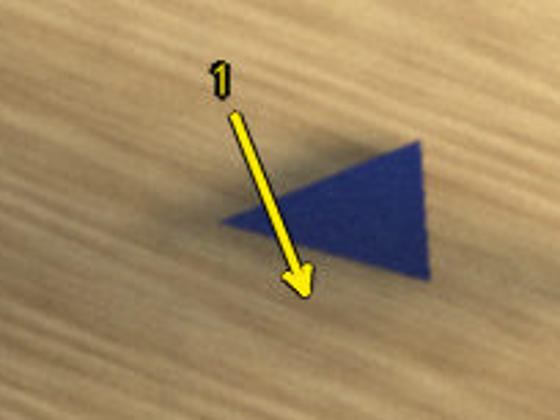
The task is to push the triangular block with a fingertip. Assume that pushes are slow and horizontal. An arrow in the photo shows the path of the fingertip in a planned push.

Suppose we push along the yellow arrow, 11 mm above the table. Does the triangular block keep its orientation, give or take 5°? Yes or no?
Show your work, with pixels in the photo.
The push goes from [234, 115] to [305, 291].
In the photo, it goes mostly down.
The center of mass is at [356, 215].
The push's line passes left of the center of mass.
Pushing down, left of the center of mass, turns it counterclockwise.
Answer: No
